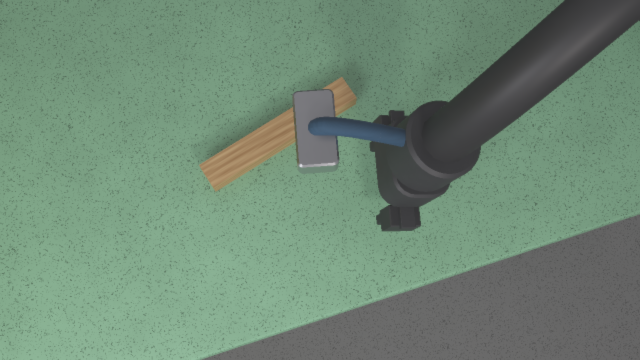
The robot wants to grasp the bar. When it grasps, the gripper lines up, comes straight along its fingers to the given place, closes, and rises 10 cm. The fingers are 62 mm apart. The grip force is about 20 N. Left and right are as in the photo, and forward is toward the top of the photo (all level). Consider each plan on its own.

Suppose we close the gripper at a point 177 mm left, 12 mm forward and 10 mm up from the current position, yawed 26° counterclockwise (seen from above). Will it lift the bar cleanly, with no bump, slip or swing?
No.

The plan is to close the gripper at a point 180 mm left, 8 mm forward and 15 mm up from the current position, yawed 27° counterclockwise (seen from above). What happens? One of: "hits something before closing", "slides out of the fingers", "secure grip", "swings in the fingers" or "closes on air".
closes on air
